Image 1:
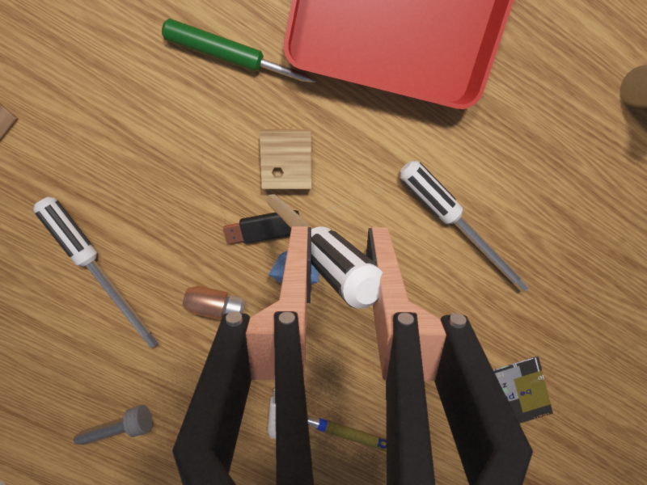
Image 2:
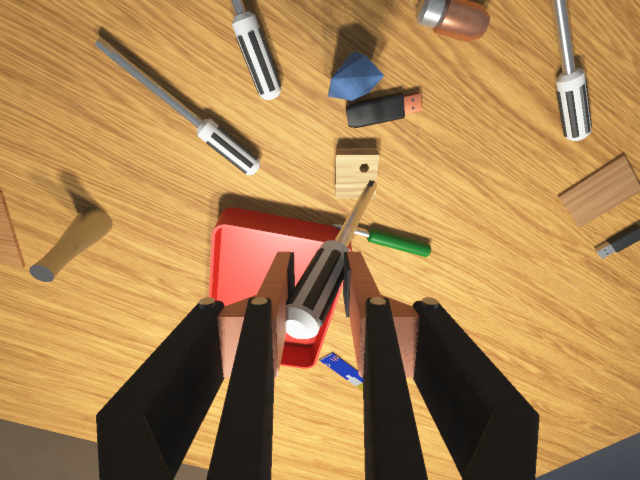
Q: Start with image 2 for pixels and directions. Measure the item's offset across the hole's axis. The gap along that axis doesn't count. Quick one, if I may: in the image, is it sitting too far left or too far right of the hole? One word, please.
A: right
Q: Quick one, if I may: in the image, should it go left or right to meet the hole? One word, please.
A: left
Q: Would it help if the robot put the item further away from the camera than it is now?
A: Yes
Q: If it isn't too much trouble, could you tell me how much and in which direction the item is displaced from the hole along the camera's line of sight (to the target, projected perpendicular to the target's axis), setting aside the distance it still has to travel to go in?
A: 6 mm toward the camera
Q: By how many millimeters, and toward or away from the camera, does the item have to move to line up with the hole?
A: 6 mm away from the camera.
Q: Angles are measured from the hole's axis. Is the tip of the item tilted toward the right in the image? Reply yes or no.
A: yes
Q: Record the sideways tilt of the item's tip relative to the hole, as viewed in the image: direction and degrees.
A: Right, 18.7°
